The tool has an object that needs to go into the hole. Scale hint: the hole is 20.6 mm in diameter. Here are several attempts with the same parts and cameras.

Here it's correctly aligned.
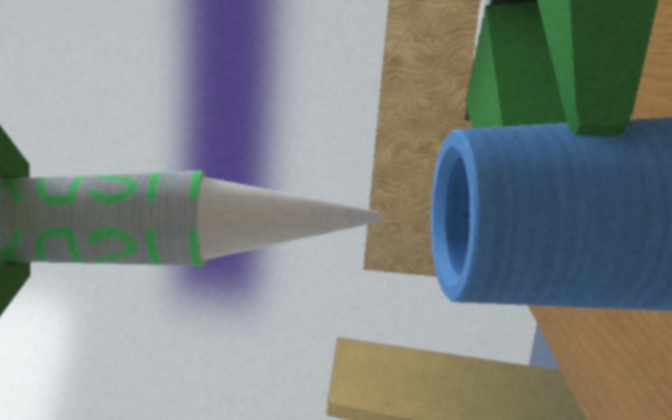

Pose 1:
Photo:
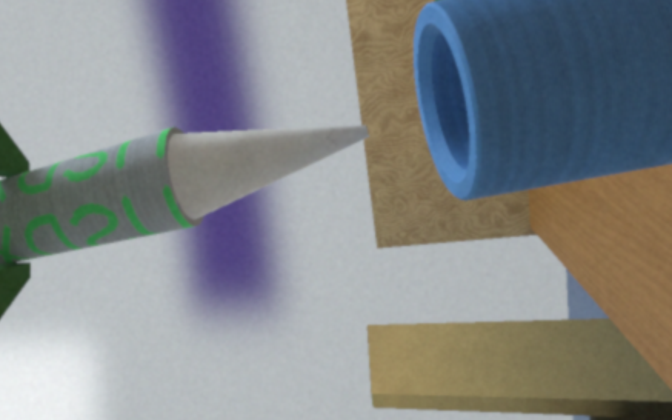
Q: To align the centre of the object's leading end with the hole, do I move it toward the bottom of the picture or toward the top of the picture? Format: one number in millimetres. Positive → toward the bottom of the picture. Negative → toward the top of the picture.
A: -1

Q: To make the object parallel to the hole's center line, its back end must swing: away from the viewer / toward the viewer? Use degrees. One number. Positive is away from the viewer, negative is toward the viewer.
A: -10

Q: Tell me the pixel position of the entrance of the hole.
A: [441, 104]

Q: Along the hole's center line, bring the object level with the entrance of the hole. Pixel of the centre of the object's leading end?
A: [439, 114]

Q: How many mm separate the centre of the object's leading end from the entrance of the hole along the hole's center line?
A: 10 mm

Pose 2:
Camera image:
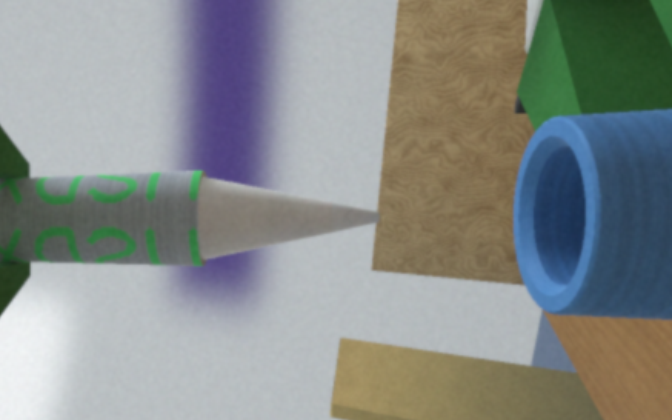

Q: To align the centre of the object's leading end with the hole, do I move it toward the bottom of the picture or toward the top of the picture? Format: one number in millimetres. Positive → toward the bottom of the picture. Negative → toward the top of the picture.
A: 0

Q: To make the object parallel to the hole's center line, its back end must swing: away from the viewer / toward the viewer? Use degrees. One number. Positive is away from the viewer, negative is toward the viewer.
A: 0

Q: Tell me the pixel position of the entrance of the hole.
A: [547, 216]

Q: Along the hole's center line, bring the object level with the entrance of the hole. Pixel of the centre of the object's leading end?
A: [525, 215]

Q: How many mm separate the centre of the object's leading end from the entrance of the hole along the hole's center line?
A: 21 mm

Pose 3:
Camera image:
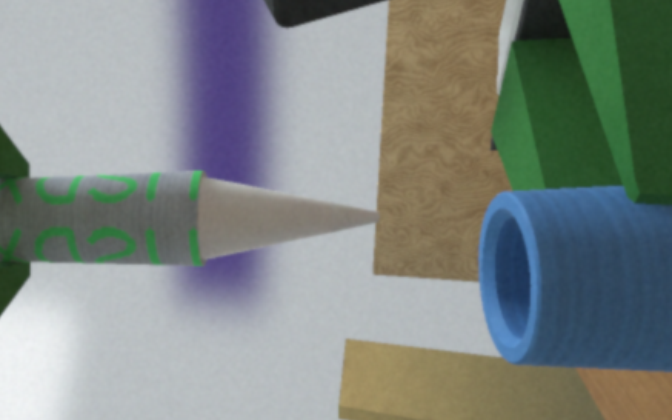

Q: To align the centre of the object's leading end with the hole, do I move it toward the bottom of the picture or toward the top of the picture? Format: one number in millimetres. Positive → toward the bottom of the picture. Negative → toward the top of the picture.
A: 11

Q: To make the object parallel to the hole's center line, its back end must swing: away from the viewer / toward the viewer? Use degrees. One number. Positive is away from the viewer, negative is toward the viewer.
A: 0

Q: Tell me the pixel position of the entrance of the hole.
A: [503, 277]

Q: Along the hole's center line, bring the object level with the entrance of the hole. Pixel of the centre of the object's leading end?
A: [509, 211]

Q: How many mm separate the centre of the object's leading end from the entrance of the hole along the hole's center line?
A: 19 mm

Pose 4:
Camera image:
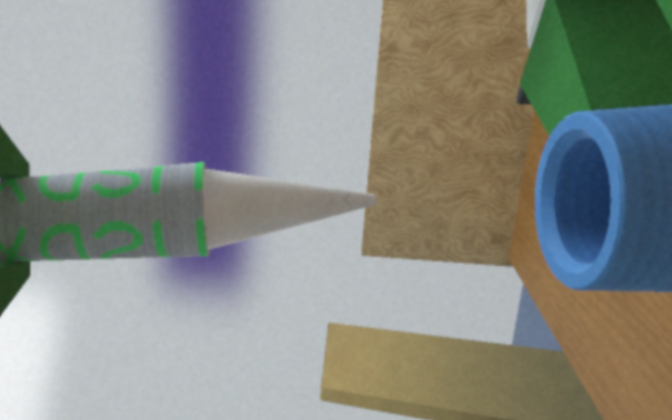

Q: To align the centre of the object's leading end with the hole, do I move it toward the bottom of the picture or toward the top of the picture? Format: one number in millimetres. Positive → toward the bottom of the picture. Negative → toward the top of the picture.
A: 1

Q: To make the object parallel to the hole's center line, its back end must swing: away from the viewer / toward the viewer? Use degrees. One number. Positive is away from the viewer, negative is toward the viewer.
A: 2

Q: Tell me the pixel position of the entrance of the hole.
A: [571, 201]

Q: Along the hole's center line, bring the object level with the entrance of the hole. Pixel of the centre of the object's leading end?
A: [567, 193]

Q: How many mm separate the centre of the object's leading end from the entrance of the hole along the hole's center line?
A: 28 mm

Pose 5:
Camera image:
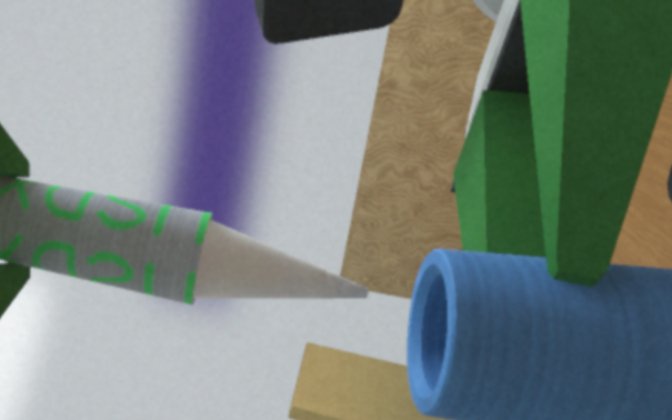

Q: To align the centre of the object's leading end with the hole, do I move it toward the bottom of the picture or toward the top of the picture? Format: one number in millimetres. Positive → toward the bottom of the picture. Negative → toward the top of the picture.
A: 5

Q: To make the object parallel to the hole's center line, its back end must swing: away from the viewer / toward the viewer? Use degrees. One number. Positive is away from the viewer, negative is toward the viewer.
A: 3

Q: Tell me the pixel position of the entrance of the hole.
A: [426, 330]

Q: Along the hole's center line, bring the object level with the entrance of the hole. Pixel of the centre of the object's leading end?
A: [426, 300]

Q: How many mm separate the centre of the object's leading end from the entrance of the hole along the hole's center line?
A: 10 mm
